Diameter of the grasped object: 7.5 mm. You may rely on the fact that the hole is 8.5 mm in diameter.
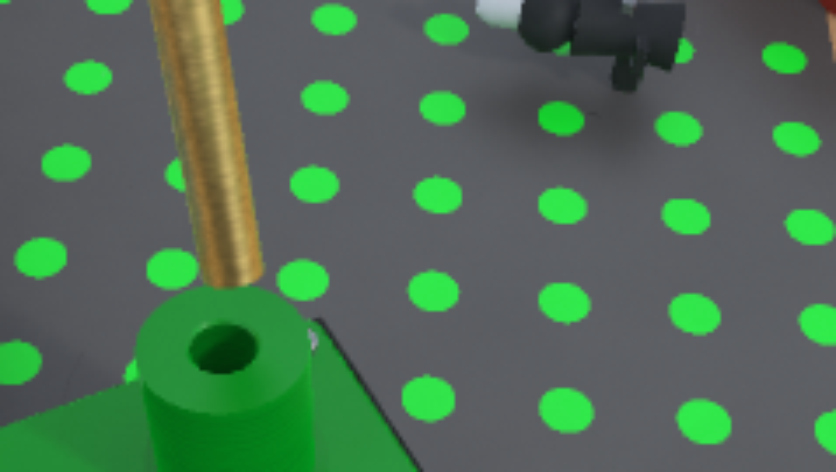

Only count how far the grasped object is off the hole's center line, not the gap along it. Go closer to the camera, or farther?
Closer.

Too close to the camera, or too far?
Too far.

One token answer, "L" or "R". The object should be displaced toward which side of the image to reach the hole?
L

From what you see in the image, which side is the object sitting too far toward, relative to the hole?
The right

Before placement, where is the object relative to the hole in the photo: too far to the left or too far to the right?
It's too far to the right.

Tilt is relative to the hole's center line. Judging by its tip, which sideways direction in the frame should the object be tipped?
Left

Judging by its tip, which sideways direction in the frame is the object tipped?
Right

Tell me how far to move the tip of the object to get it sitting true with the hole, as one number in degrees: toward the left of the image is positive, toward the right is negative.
4°

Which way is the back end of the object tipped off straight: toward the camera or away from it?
The back end is tipped away from the camera.

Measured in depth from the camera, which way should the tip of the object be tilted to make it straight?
Away from the camera
